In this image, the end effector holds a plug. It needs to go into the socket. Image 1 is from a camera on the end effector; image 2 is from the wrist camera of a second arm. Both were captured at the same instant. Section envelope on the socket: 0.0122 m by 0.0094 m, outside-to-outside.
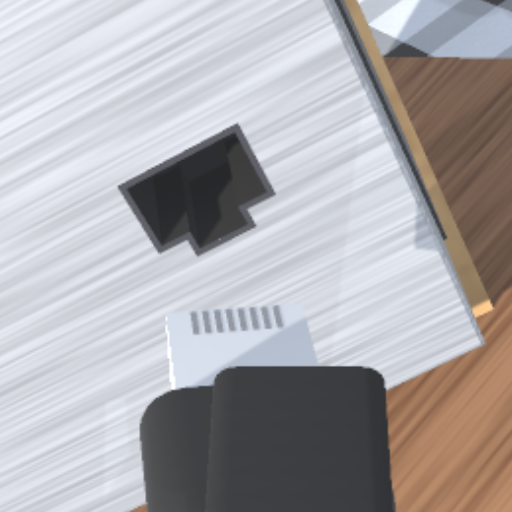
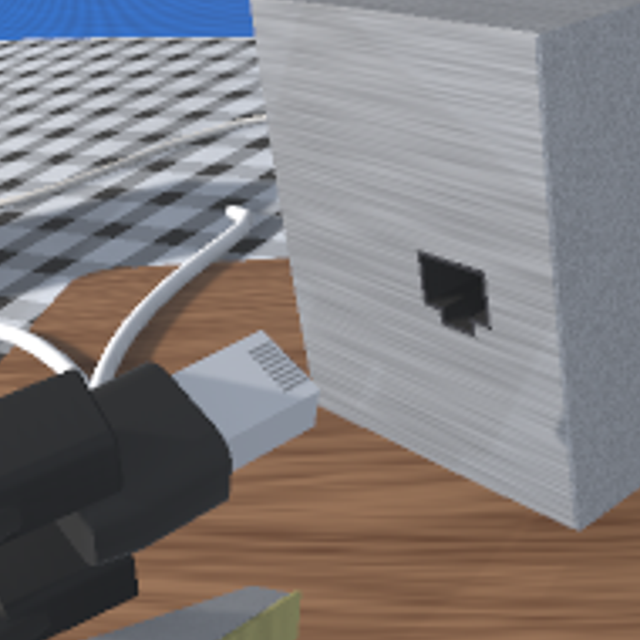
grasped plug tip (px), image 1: (235, 340)
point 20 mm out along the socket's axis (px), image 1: (214, 292)
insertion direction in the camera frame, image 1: [-0.13, -0.68, 0.72]
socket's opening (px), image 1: (197, 190)
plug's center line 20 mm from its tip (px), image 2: (154, 448)
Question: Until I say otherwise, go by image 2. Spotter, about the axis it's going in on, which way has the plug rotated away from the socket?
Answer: Clockwise
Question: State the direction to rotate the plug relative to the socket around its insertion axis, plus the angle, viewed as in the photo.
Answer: counterclockwise, 25.2°
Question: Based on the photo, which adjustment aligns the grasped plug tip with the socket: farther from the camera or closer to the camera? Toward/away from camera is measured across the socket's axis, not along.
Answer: farther
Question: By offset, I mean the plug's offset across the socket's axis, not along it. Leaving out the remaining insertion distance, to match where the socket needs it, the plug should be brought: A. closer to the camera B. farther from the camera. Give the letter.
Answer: B
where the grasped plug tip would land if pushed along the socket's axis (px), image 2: (459, 290)
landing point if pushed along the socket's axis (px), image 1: (207, 185)
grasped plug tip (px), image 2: (289, 377)
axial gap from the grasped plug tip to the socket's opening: 28.9 mm
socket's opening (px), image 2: (453, 288)
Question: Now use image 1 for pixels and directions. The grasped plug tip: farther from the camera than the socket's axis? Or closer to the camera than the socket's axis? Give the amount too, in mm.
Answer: closer, 0.4 mm
